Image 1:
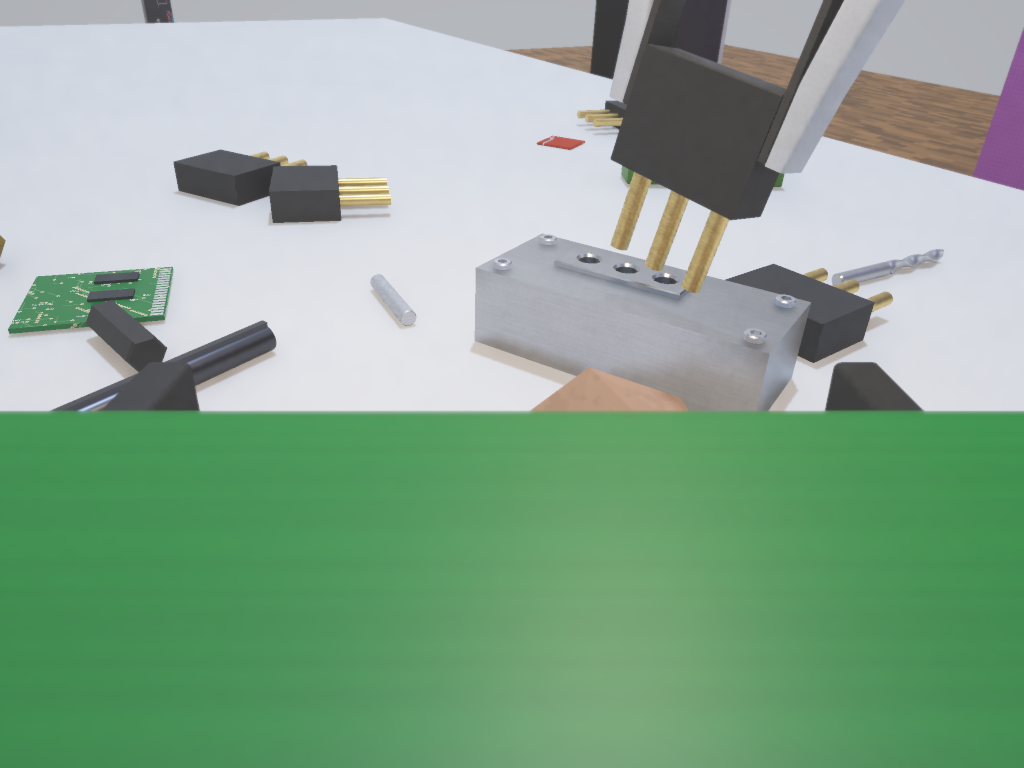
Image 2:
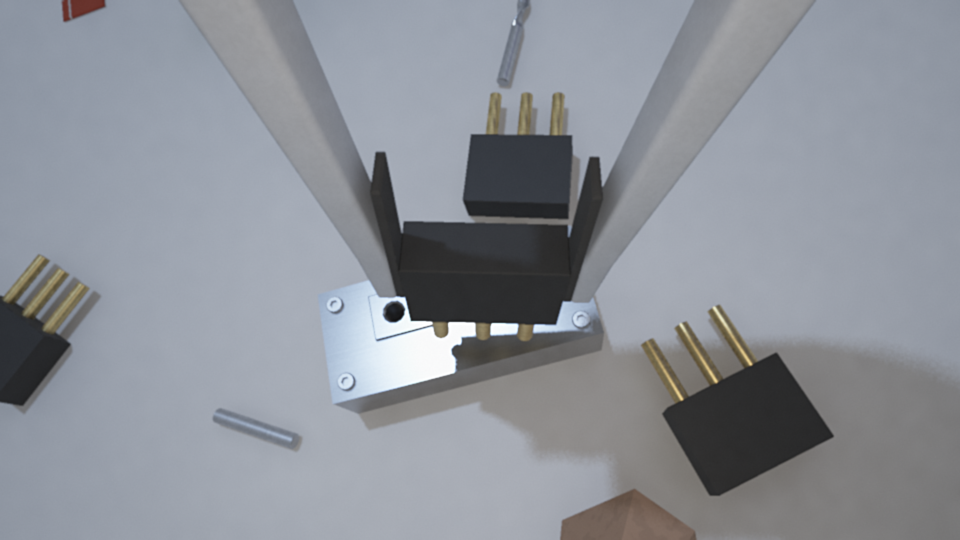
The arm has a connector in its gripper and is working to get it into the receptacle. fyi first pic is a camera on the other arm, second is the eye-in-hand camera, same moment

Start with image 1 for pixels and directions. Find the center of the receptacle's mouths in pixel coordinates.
(626, 268)
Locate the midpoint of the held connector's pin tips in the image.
(653, 266)
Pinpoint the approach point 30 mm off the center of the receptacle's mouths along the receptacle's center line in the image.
(639, 162)
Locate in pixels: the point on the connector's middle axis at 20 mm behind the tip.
(681, 191)
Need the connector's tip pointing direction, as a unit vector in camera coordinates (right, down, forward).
[-0.24, 0.83, 0.51]
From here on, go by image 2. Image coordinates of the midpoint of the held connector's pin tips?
(483, 332)
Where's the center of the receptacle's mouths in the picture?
(430, 301)
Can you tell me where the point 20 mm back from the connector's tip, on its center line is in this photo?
(483, 302)
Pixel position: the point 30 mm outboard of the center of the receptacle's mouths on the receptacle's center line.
(405, 268)
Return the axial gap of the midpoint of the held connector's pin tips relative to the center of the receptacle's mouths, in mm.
9.4
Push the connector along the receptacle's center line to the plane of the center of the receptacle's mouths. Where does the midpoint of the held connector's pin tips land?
(487, 340)
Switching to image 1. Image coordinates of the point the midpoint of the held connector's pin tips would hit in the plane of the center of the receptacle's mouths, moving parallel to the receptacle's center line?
(648, 300)
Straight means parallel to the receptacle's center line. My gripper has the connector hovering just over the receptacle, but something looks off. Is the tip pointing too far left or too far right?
Too far left.
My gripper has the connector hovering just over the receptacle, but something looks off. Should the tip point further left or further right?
Further right.
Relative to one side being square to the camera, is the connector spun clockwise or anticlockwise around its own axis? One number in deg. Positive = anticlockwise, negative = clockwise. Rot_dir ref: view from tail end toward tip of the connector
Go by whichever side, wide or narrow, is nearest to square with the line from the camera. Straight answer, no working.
-31
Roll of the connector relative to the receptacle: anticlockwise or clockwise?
clockwise
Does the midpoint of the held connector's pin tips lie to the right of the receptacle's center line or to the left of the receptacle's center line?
right
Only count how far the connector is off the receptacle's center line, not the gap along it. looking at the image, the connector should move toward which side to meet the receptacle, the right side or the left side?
the left side
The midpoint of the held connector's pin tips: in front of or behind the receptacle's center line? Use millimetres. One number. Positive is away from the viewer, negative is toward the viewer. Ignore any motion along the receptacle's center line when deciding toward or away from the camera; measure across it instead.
-20.9
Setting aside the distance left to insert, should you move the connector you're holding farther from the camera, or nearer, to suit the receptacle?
Farther
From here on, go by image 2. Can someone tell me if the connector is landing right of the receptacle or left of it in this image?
It's landing right of it.
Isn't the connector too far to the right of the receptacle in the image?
Yes
